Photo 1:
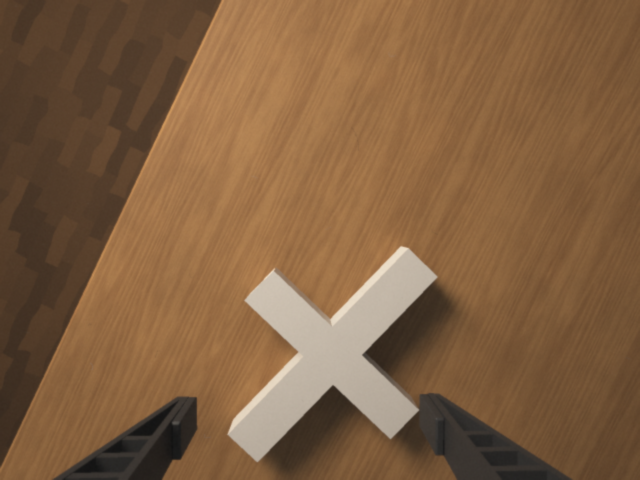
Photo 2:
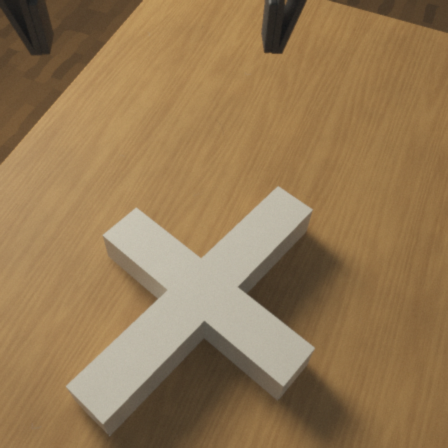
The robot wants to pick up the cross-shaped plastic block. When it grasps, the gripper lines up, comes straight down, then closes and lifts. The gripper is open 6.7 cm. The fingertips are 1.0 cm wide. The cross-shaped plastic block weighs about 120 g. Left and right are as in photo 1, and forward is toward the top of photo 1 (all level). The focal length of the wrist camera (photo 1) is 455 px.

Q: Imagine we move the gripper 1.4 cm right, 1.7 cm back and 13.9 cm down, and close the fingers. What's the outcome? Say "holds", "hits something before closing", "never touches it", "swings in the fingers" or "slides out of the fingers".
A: holds

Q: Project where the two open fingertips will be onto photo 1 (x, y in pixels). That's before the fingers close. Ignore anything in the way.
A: (275, 344) and (385, 343)
